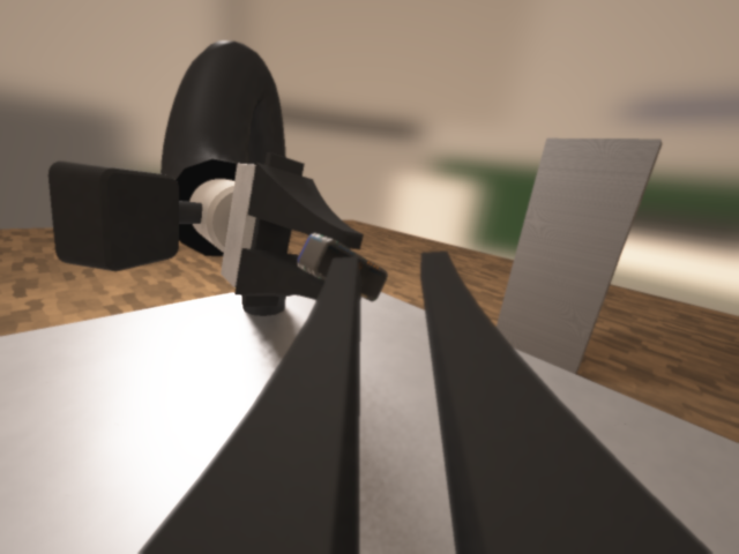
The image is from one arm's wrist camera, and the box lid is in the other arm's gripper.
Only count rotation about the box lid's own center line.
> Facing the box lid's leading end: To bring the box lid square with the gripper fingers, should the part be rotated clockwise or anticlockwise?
anticlockwise
